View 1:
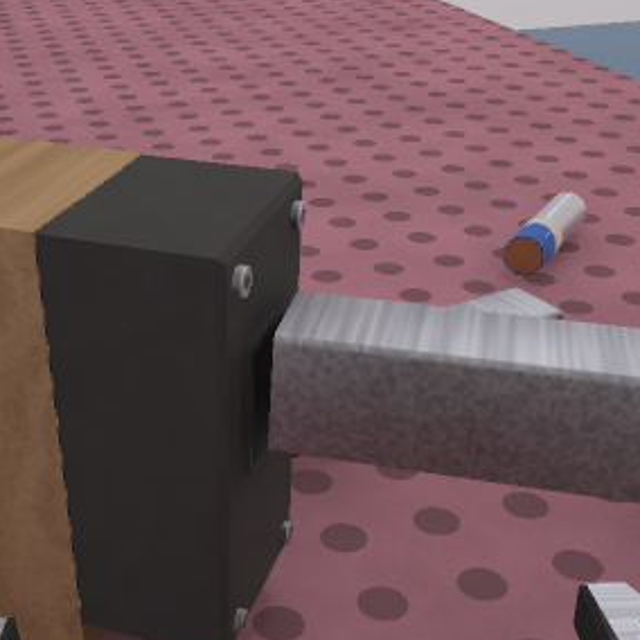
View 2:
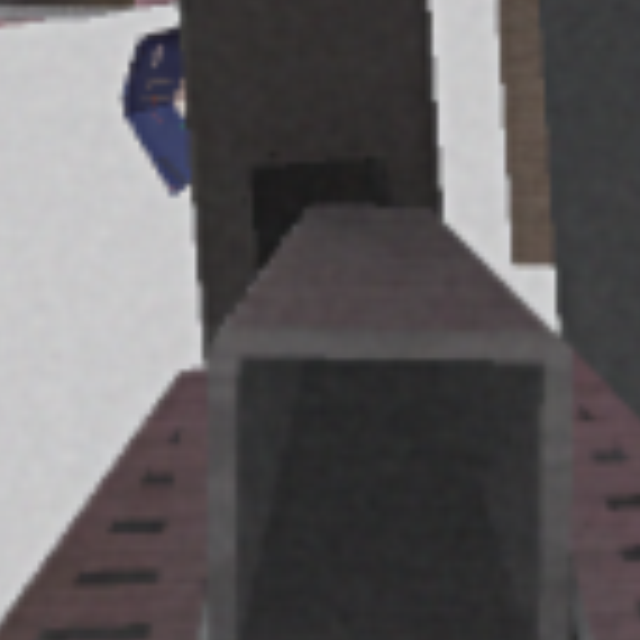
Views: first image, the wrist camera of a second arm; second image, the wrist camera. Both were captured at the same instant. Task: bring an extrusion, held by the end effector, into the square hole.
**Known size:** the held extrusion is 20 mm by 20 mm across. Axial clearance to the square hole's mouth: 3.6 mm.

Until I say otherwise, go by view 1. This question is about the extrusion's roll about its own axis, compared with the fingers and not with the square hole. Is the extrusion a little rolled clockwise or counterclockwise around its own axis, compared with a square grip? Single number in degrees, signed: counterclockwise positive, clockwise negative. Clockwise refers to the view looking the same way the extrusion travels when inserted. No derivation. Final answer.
-4
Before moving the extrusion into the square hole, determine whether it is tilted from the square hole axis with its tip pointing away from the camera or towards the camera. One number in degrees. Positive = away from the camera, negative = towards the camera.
-6
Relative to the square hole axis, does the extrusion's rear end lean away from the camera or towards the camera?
away
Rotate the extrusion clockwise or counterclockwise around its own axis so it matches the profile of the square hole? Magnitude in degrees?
4° counterclockwise
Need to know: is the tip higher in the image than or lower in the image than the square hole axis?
higher
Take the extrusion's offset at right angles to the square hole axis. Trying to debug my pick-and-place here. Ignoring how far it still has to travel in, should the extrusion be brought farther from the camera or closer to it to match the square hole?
Farther
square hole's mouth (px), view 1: (273, 382)
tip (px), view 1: (283, 369)
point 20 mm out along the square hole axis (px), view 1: (390, 403)
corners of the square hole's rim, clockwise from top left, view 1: (294, 299), (290, 405), (252, 467), (253, 355)
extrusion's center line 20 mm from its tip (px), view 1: (409, 385)
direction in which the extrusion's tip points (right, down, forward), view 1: [-0.97, -0.15, 0.21]
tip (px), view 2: (369, 272)
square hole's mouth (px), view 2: (323, 230)
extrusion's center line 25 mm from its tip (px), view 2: (370, 290)
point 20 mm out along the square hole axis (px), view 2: (335, 241)
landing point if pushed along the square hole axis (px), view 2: (366, 269)
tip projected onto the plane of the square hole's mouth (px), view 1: (262, 365)
